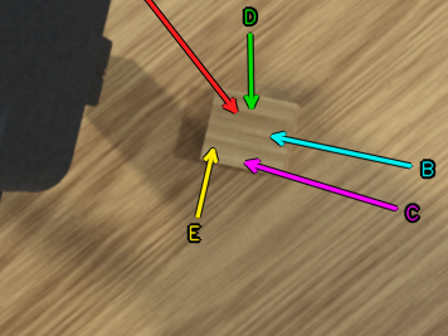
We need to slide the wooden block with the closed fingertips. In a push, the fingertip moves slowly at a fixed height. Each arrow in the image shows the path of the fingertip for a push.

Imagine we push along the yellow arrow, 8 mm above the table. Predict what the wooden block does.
It slides, and turns clockwise by about 30° (seen from above).
